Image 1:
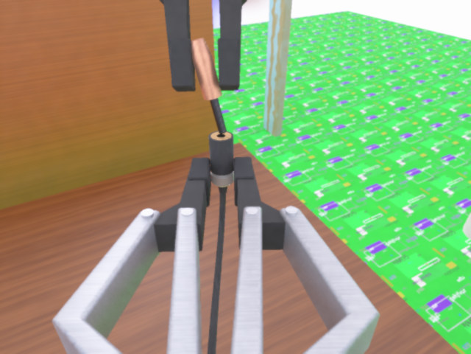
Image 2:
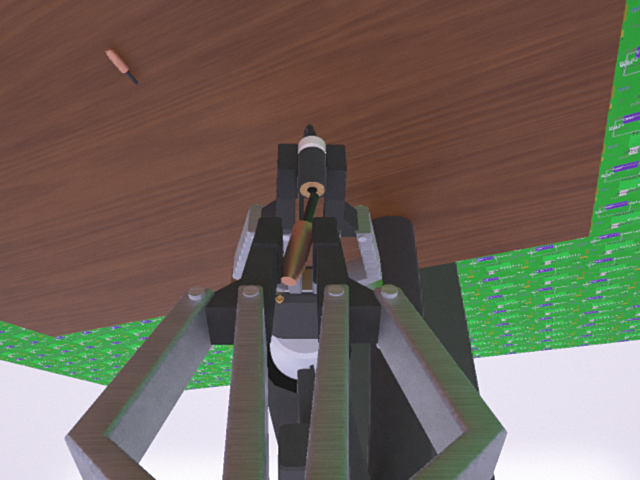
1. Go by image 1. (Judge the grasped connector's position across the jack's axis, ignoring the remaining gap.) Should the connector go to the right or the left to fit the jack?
It should go to the left.
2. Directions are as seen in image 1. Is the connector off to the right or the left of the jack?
It's off to the right.
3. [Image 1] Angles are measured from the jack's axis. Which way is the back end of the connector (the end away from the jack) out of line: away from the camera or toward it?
Away from the camera
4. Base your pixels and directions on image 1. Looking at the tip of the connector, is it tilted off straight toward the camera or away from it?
Toward
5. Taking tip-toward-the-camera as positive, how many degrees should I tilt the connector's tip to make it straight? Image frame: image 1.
-3 degrees
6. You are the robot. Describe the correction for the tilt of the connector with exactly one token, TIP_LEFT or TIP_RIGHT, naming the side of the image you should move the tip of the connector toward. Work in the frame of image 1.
TIP_LEFT
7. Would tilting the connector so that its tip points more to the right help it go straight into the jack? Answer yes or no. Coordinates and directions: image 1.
no
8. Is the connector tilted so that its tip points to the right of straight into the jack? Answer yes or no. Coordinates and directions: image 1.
yes
